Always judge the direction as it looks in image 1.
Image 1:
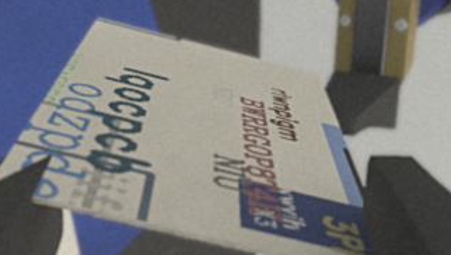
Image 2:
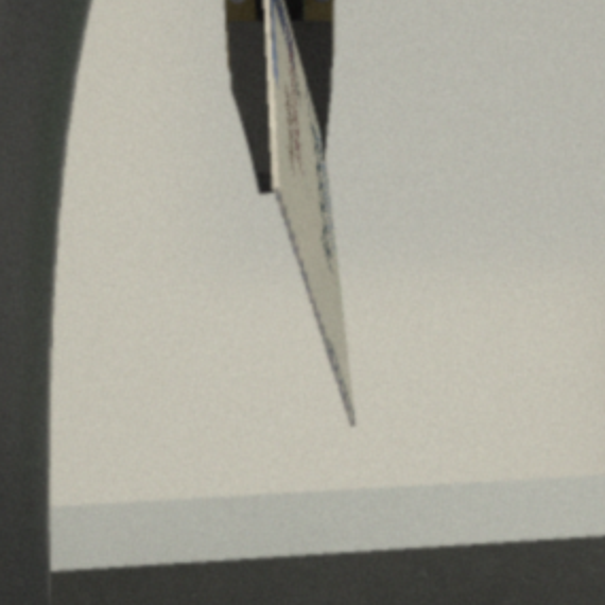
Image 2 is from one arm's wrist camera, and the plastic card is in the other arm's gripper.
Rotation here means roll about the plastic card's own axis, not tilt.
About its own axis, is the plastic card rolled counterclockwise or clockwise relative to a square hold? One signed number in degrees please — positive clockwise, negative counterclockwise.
13.7
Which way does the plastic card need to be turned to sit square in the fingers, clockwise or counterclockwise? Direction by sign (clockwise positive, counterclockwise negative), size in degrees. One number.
-13.7
